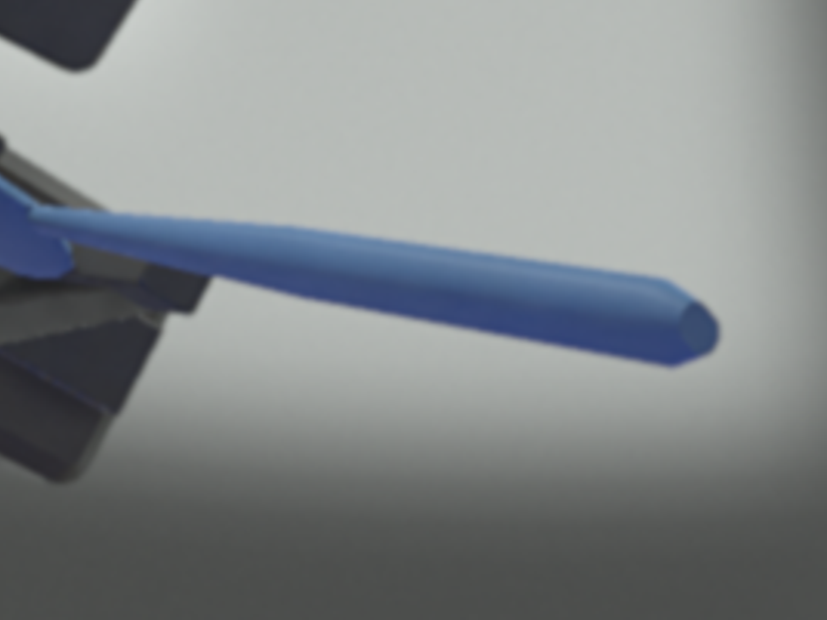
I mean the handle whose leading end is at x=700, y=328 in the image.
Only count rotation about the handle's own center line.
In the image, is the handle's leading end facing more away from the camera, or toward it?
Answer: toward

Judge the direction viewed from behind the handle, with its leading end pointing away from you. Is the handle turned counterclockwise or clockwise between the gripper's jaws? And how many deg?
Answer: counterclockwise, 11°
